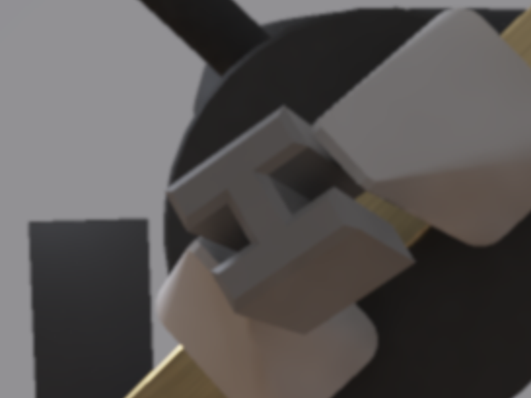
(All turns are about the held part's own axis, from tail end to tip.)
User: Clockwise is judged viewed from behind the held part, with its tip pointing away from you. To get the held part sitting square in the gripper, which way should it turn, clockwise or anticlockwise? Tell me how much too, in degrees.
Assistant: clockwise, 9.6 degrees
